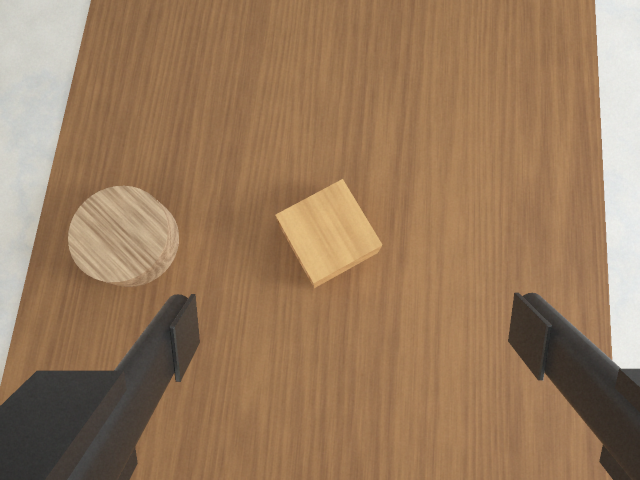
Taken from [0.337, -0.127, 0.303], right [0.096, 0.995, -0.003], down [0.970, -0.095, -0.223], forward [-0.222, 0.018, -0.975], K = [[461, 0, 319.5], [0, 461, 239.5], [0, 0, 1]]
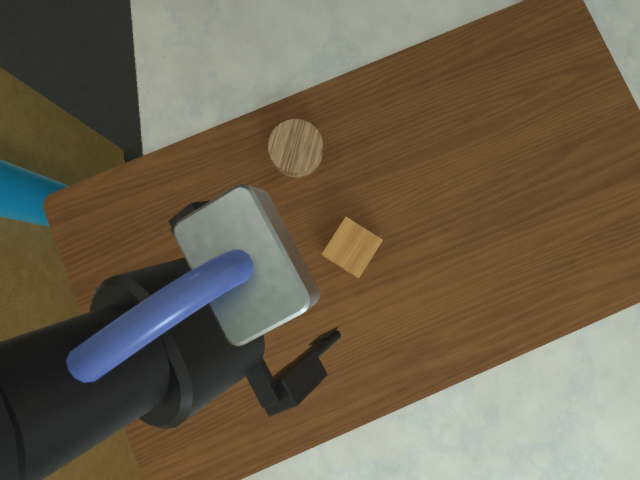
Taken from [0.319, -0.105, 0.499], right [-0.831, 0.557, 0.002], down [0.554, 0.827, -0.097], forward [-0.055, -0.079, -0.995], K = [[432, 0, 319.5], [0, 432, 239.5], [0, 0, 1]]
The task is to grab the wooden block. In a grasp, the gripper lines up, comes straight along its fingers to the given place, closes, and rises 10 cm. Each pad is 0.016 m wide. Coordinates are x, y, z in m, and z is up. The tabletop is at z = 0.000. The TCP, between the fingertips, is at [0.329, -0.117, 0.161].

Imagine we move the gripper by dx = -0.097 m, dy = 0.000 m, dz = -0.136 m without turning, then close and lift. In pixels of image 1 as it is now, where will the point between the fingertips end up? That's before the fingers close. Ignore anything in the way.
[322, 177]

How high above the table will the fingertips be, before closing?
0.025 m

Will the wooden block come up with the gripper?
No
